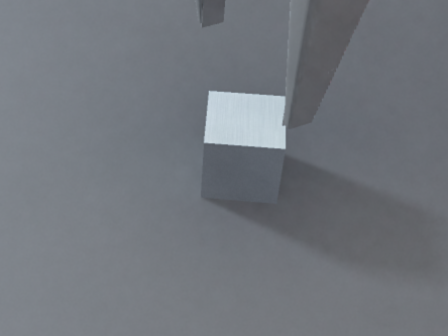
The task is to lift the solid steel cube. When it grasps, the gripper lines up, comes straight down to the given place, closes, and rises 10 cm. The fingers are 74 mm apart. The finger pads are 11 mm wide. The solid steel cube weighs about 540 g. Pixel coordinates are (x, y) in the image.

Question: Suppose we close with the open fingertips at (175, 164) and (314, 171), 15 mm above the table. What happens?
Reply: It's held firmly, and lifts cleanly.
